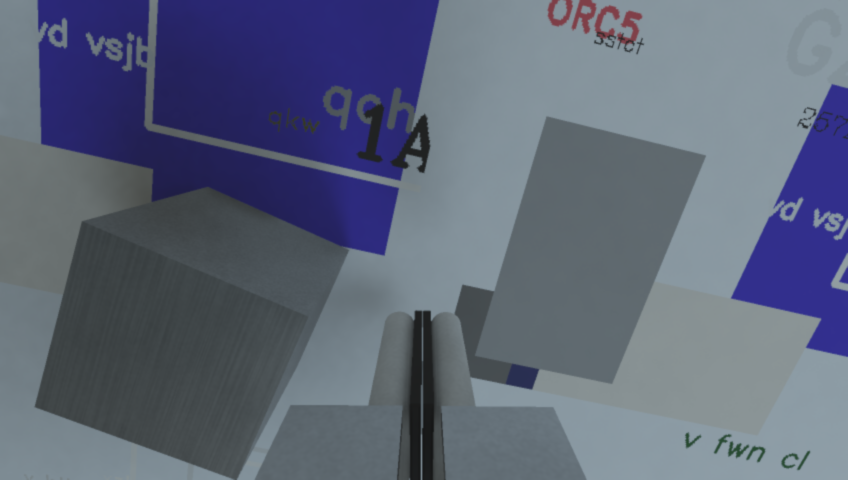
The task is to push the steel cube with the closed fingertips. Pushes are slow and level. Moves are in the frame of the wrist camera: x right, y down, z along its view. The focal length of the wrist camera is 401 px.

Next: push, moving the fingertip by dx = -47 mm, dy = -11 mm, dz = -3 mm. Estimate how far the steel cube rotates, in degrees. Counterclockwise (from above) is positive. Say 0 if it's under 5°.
31
